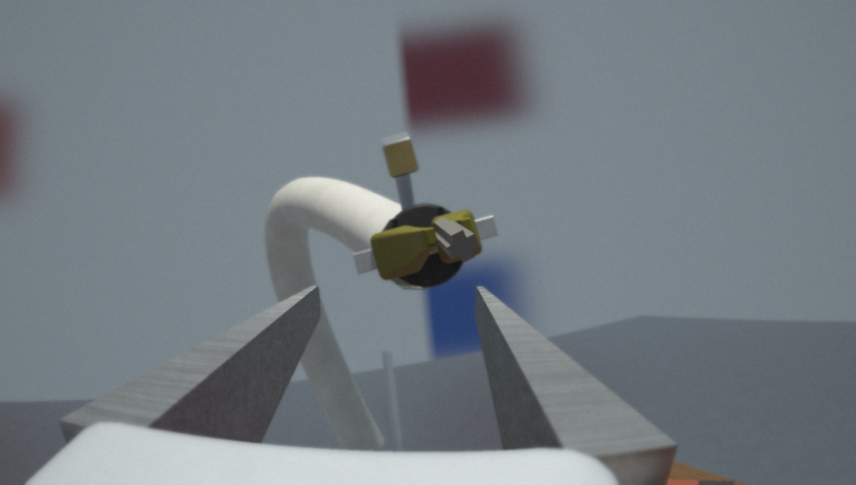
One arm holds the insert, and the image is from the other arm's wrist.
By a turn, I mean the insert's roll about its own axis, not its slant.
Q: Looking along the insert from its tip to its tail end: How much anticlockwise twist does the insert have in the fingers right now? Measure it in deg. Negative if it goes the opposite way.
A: 11

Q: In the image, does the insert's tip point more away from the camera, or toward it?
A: Toward

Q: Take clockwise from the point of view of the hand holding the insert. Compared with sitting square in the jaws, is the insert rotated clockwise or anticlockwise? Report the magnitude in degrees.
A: 11° clockwise

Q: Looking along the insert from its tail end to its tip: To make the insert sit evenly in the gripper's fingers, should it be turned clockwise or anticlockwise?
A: Anticlockwise

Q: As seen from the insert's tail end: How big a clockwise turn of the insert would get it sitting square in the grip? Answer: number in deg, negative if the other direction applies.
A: -11
